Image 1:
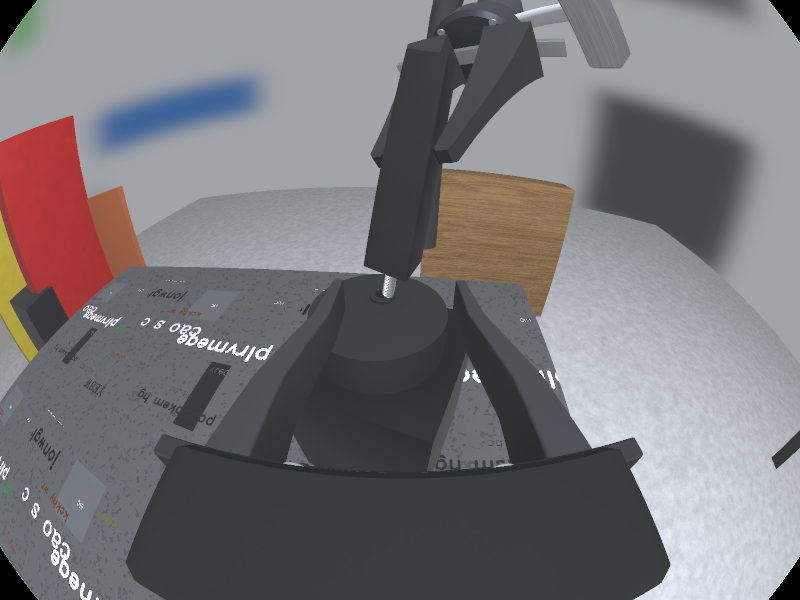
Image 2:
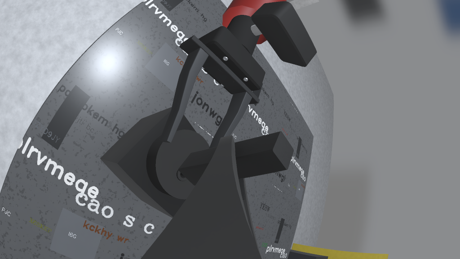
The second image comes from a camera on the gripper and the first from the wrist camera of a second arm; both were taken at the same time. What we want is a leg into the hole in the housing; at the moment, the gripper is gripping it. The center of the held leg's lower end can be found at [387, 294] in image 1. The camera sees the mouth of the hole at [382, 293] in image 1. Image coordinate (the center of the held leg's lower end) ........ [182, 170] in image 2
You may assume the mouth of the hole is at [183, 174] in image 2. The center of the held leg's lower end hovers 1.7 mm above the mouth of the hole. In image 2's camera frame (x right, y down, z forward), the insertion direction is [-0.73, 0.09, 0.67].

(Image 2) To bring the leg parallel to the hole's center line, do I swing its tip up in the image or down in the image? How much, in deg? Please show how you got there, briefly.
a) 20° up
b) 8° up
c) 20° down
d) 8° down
Tip at [182, 170]
50 mm back along its center line: [213, 165]
If it were straight, that would be at [219, 175]
The difference has a component of 9.2 px up in the image
At about 1.32 px/mm, that's 9.2 / 1.32 = 7.0 mm
Its rear end leans asin(7.0 / 50) = 8° that way, so its tip points down in the image
Final answer: b

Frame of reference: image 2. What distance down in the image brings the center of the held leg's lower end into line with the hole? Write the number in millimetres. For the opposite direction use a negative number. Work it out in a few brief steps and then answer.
Tip at [182, 170], hole at [183, 174]
Gap along the axis ≈ 1.7 mm
Pushed straight in, it lands at [182, 170]
Its miss has a component of 3.4 px up in the image
Scale that way ≈ 1.03 px/mm
Offset = 3.4 / 1.03 = 3.3 mm
Final answer: 3.3

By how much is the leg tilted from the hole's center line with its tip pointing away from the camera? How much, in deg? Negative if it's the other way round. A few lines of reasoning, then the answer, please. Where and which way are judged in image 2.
Tip at [182, 170]
50 mm back along its center line: [213, 165]
If it were straight, that would be at [219, 175]
The difference has a component of 5.9 px towards the camera
At about 0.97 px/mm, that's 5.9 / 0.97 = 6.1 mm
Its rear end leans asin(6.1 / 50) = 7° that way, so its tip points away from the camera
Final answer: 7

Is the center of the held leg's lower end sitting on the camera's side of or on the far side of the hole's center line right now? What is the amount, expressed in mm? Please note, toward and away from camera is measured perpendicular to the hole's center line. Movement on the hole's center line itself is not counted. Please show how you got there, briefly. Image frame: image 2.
Image 2: tip at [182, 170], hole at [183, 174]
Image 1: tip at [387, 294], hole at [382, 293]
Let g be the gap along the axis, d the offset away from image 2's camera, and s the offset downward in image 2
s ≈ -3.3 mm
In image 2 it looks -1.0 mm out along the axis: 0.56 g + 0.83 d + 0.01 s = -1.0
In image 1 it looks -0.2 mm out along the axis: 0.83 g - 0.08 d + 0.55 s = -0.2
Solving: g = 1.7 mm, d = -2.3 mm
Final answer: Camera's side, 2.3 mm
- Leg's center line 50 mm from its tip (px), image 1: [404, 203]
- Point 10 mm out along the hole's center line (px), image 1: [382, 277]
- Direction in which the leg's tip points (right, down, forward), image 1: [-0.16, 0.74, 0.65]
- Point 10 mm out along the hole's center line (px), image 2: [189, 175]
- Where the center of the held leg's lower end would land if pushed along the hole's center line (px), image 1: [387, 296]

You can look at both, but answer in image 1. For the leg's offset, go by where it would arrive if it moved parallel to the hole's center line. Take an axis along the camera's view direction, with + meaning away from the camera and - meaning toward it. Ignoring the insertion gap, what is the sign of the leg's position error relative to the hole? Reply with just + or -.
-

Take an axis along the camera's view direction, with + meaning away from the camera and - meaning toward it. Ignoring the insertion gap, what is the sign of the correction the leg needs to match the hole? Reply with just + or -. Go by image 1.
+

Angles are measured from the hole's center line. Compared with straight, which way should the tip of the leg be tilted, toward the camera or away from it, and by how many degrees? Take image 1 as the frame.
Toward the camera, 7°

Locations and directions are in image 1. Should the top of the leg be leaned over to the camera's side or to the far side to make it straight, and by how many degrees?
To the far side, 7 degrees.
